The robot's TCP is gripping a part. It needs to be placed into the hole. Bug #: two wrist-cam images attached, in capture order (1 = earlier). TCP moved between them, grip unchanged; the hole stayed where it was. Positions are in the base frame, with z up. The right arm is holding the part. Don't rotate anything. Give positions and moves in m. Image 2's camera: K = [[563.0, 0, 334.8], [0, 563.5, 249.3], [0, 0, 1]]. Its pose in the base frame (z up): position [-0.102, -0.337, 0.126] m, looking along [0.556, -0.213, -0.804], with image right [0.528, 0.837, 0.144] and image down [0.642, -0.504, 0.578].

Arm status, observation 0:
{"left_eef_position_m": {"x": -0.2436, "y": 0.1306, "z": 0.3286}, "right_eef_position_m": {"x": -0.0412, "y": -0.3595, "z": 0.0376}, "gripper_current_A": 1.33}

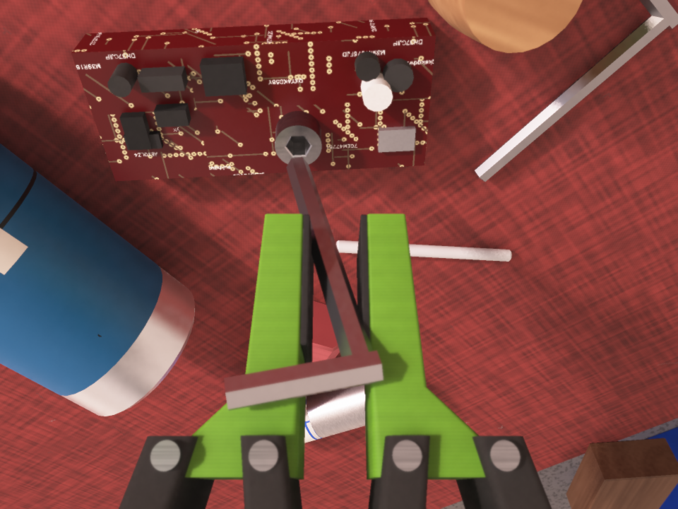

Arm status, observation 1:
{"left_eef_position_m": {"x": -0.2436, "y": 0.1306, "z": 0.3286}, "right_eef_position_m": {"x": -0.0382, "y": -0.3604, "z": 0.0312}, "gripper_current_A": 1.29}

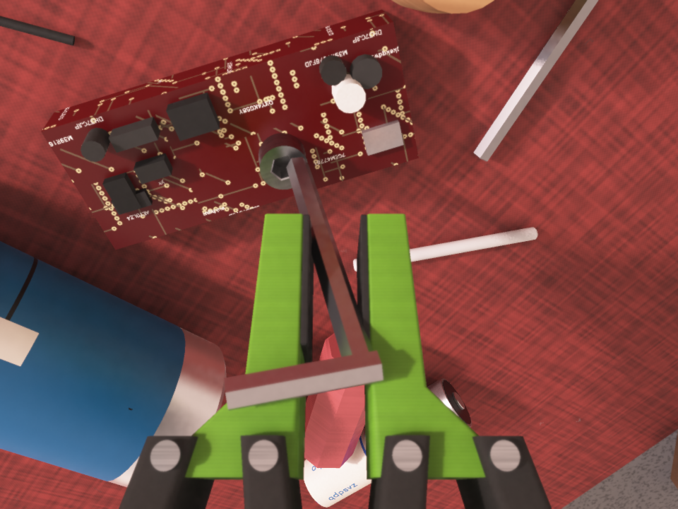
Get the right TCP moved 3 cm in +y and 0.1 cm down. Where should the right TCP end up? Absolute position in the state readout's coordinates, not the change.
{"x": -0.0382, "y": -0.3304, "z": 0.0302}
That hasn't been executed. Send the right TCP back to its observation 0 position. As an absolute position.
{"x": -0.0412, "y": -0.3595, "z": 0.0376}
